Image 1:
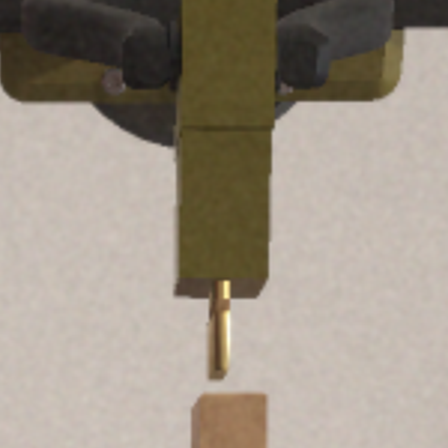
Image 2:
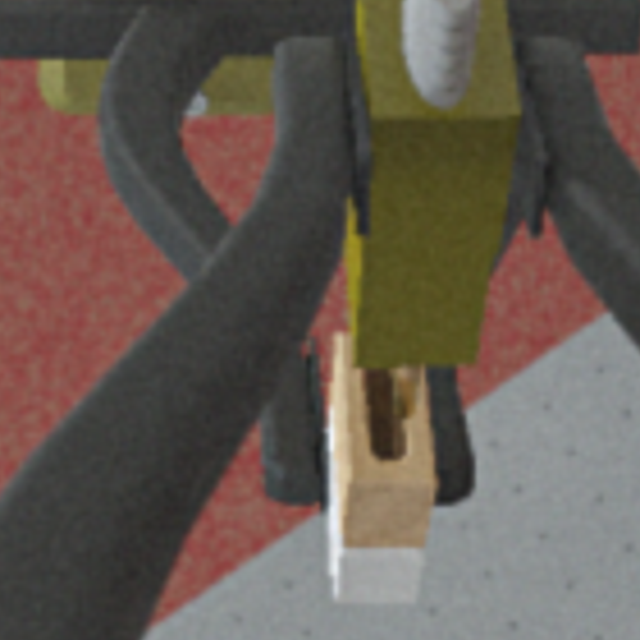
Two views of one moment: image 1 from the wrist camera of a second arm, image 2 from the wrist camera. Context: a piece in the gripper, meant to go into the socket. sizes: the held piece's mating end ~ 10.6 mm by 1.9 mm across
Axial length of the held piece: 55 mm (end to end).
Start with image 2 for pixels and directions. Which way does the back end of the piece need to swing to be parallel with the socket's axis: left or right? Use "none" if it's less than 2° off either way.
none

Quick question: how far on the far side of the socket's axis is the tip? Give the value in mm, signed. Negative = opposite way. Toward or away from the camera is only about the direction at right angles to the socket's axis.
2.0

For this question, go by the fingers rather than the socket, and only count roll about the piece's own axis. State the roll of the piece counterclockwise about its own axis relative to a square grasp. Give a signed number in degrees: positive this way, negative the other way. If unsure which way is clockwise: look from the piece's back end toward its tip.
2

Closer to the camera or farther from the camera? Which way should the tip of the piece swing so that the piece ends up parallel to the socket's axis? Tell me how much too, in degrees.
1° closer

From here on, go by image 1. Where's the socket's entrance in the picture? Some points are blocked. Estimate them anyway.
(227, 399)

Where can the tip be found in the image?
(217, 376)

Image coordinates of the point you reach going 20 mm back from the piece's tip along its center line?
(220, 212)

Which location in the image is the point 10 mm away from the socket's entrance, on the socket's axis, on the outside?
(227, 318)

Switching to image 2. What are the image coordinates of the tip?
(401, 372)

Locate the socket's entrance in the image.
(385, 404)

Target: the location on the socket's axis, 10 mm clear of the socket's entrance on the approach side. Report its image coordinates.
(393, 342)

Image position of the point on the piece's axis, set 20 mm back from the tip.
(416, 241)

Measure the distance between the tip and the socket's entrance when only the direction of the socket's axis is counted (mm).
2.7

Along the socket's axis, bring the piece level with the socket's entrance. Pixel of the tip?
(399, 388)

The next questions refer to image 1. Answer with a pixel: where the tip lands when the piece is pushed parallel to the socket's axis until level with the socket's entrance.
(217, 397)

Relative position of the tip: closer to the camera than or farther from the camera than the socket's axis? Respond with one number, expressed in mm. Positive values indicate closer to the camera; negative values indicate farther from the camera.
1.9

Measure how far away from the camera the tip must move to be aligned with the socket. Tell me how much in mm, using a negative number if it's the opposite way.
1.9
